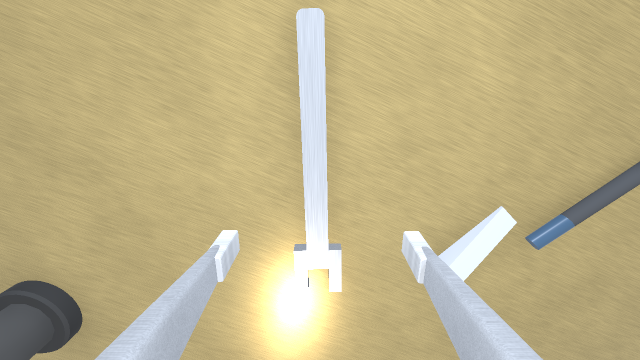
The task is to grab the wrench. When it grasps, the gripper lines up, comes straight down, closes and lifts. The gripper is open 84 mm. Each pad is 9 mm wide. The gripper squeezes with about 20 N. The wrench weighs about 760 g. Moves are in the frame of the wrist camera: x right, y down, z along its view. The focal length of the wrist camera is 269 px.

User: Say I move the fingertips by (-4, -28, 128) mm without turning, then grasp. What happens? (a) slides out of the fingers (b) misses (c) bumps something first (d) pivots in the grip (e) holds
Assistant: e

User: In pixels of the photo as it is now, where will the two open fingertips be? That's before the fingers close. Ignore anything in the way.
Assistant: (274, 182) and (358, 183)

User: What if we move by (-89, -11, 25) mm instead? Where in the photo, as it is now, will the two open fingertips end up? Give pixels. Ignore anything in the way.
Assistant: (105, 212) and (243, 213)

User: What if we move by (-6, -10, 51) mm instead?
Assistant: (252, 209) and (371, 210)

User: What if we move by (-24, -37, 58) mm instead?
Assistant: (230, 171) and (345, 172)

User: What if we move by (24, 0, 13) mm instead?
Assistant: (288, 235) and (437, 236)
